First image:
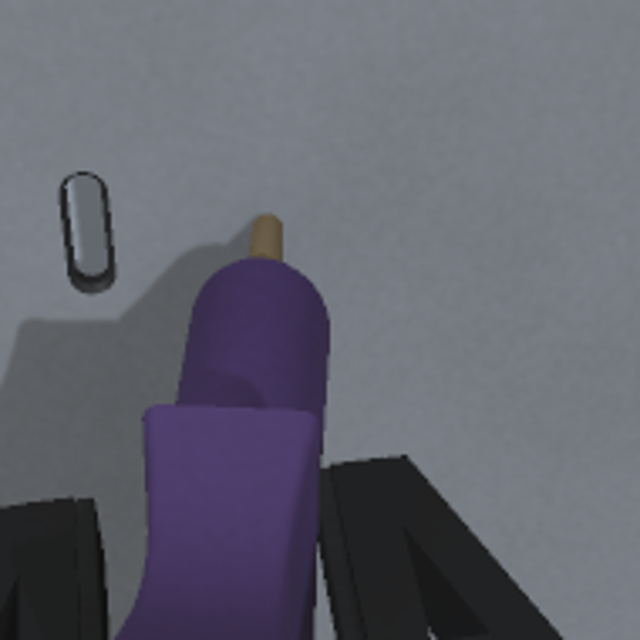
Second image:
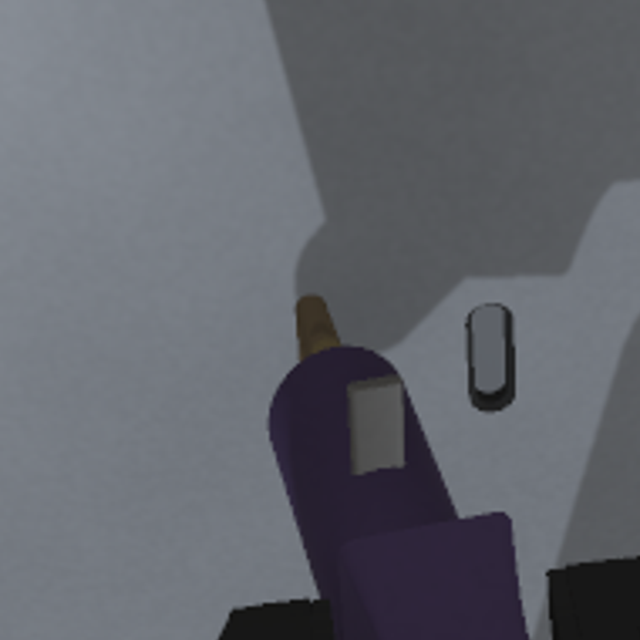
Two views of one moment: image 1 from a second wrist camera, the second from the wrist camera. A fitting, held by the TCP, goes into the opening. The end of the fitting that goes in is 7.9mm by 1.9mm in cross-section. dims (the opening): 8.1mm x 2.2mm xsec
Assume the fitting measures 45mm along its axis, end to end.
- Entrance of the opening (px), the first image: [87, 234]
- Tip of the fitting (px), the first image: [268, 264]
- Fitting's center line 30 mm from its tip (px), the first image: [229, 583]
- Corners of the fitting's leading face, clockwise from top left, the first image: [253, 211], [283, 212], [282, 314], [253, 313]
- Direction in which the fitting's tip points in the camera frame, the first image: [0.08, -0.59, 0.81]
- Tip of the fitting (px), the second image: [312, 342]
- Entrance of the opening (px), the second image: [491, 359]
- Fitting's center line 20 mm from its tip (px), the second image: [389, 557]
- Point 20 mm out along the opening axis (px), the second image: [536, 579]
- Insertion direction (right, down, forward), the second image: [-0.12, -0.66, 0.74]
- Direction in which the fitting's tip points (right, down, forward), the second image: [-0.28, -0.64, 0.72]
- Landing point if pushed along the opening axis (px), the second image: [311, 339]
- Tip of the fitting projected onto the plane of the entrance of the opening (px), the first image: [267, 261]

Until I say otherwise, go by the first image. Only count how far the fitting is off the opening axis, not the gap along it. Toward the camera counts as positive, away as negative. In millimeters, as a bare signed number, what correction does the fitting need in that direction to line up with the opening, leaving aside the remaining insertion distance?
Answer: 3

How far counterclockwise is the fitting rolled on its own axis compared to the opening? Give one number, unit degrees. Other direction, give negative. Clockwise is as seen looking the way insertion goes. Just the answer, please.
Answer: -2

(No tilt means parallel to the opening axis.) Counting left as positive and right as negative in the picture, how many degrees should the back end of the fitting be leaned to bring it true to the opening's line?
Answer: -9°

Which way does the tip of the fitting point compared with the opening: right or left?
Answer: Right

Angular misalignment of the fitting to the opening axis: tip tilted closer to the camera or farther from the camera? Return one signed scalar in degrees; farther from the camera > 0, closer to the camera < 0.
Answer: 0

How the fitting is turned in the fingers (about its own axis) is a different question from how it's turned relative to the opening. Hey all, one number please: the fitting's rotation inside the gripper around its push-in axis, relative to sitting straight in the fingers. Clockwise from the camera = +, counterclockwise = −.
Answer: 5°

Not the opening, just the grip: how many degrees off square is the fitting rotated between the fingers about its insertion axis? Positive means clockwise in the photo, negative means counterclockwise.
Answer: 5°

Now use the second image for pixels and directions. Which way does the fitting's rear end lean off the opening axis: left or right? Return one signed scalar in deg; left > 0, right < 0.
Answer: -9

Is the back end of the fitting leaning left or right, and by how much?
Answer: Right, 9°

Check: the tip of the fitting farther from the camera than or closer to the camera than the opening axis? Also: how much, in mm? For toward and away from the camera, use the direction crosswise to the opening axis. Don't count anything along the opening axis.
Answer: Closer, 4 mm

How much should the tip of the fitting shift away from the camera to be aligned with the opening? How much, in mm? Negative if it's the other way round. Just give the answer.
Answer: 4
